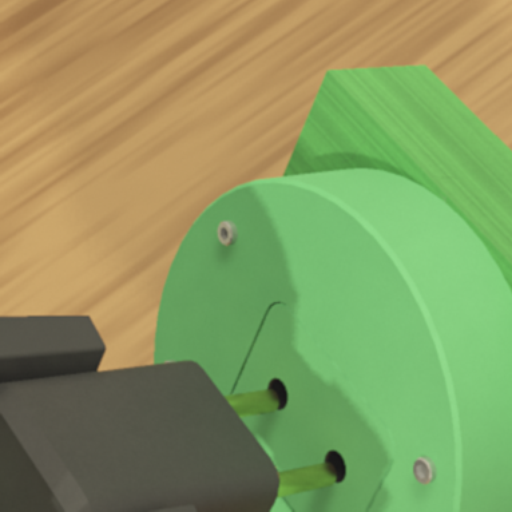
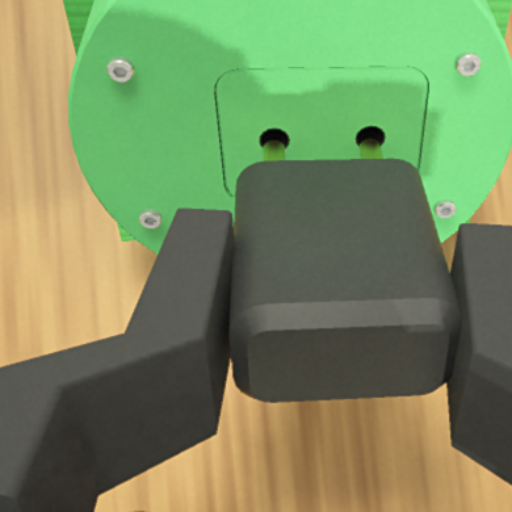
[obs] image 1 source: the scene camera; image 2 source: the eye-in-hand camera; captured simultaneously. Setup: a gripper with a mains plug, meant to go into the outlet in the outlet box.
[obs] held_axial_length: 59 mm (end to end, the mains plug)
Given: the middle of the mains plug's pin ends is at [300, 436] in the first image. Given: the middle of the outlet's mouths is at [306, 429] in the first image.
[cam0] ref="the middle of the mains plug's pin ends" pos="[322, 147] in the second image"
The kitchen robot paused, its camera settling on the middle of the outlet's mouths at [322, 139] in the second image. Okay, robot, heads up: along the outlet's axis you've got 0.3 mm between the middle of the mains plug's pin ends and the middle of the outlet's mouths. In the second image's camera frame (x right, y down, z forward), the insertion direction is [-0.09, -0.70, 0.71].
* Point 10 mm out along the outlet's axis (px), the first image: [261, 441]
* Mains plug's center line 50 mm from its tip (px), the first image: [62, 481]
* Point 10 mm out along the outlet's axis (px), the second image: [325, 171]
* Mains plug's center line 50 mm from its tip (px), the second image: [343, 321]
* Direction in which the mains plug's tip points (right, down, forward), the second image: [-0.10, -0.62, 0.78]
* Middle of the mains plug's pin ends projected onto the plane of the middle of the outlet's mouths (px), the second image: [321, 146]
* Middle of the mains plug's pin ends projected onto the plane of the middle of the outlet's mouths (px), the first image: [302, 436]

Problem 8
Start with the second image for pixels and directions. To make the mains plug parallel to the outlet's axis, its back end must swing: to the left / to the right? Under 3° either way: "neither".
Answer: neither

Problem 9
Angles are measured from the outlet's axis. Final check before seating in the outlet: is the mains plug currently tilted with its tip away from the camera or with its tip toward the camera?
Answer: It is tilted with its tip 6° away from the camera.

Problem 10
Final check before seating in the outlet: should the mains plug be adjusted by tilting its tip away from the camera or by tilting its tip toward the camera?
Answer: It should be adjusted by tilting its tip 6° toward the camera.

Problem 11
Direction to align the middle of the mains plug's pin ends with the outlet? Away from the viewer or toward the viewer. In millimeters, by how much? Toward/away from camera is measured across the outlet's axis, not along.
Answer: Toward, 1.8 mm

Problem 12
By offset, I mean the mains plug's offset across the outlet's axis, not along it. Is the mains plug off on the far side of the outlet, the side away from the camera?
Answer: Yes
